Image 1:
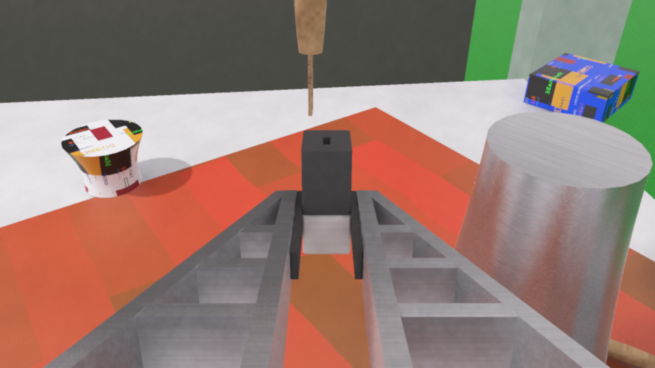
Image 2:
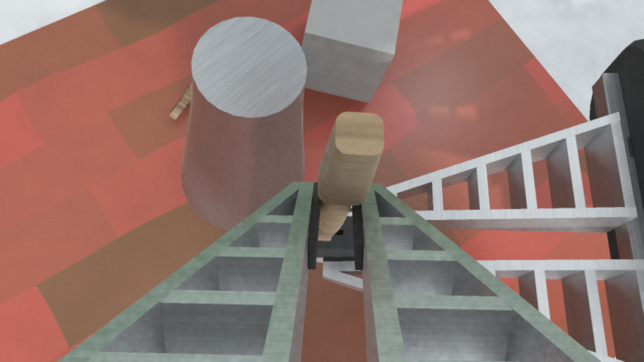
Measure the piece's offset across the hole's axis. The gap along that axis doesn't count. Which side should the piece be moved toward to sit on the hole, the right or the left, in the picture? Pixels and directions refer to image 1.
right
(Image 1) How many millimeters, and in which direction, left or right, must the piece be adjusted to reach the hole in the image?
3.4 mm, right
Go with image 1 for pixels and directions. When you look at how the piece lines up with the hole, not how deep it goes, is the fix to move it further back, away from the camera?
No
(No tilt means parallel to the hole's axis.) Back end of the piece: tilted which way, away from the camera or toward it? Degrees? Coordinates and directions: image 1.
Toward the camera, 6°
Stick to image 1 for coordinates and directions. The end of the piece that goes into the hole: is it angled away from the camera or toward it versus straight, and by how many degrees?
Away from the camera, 6°
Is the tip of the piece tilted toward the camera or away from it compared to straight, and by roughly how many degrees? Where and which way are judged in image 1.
Away from the camera, 6°
